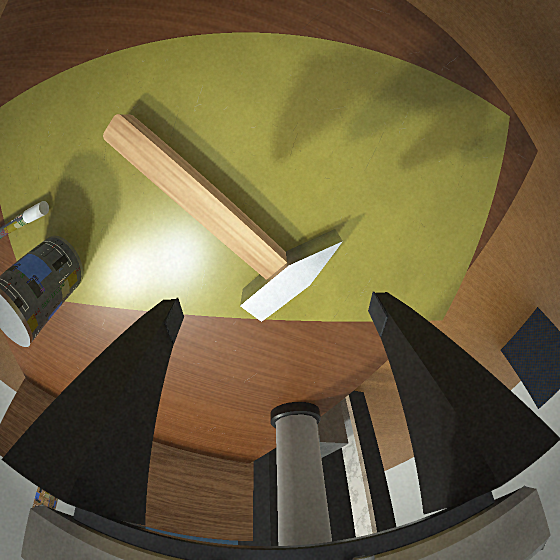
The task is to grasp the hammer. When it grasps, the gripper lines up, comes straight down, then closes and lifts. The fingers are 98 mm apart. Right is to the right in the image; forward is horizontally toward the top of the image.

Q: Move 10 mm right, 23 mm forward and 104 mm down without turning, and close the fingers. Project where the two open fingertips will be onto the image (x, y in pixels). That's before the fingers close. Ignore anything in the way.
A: (226, 205) and (343, 203)

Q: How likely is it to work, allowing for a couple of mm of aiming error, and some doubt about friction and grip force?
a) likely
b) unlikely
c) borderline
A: b
